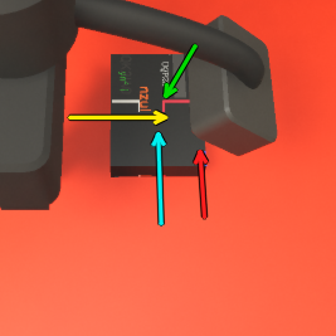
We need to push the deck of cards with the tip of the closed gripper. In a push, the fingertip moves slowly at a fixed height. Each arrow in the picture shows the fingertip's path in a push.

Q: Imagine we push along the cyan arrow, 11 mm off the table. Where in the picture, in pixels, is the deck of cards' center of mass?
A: (155, 114)

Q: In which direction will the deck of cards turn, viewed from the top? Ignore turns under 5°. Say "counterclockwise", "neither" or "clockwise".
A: neither
